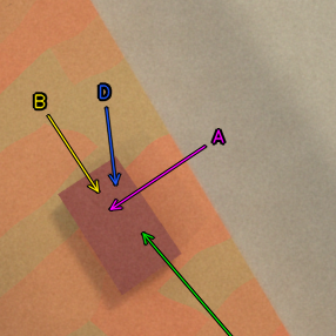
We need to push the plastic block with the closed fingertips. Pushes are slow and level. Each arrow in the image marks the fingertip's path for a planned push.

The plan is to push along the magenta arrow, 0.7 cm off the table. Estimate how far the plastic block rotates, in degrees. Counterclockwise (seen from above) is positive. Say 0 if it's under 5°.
22
